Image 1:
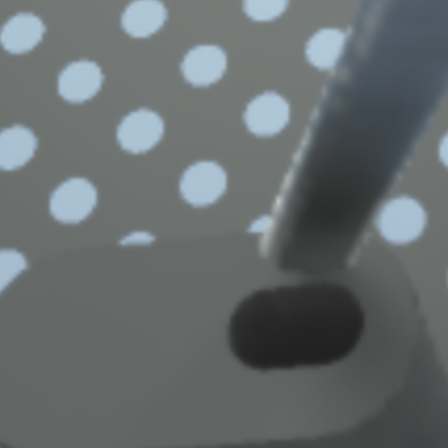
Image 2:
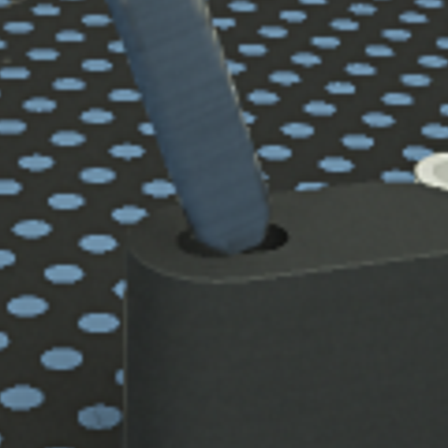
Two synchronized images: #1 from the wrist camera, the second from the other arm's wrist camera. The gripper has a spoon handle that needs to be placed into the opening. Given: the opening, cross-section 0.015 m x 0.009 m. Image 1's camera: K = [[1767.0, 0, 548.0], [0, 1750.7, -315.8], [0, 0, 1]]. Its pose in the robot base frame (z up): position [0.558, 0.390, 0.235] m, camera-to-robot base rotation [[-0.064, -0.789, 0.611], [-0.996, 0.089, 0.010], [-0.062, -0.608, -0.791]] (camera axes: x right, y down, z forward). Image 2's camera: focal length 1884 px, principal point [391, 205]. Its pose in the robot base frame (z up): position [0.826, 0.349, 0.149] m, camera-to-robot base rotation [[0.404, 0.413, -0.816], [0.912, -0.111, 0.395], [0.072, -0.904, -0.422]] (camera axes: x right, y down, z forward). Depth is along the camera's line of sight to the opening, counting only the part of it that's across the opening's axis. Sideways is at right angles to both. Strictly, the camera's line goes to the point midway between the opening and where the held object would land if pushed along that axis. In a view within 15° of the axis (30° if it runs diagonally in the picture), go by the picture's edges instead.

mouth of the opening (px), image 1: [295, 326]
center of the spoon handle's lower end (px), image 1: [304, 259]
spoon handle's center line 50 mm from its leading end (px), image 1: [402, 55]
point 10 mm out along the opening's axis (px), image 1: [279, 296]
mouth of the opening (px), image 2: [232, 238]
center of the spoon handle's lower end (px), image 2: [241, 244]
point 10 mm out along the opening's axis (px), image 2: [235, 167]
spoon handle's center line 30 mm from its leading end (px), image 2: [169, 38]
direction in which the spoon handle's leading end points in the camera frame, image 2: [0.23, 0.81, 0.54]
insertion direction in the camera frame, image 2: [-0.07, 0.90, 0.42]
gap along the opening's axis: 2.4 mm
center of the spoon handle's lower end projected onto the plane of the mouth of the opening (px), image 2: [240, 261]
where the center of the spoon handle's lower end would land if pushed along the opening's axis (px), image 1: [308, 266]
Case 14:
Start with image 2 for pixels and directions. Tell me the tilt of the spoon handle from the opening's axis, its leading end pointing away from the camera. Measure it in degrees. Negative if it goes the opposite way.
8
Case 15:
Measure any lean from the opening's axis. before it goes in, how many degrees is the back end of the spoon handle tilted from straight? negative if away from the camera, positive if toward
+8°
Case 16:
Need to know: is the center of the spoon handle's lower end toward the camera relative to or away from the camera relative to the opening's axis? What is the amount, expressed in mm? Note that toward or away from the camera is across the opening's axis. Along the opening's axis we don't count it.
toward, 6.5 mm
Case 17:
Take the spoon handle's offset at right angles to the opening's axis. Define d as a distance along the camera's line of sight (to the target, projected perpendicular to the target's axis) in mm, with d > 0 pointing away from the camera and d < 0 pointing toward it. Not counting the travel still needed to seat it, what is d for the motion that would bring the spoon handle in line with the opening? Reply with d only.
6.5
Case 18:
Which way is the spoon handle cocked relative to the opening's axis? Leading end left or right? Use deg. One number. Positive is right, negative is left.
18
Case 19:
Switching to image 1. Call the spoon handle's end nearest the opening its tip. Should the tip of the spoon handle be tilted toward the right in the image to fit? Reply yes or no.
yes
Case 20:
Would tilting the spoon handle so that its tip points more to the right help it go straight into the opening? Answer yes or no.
yes
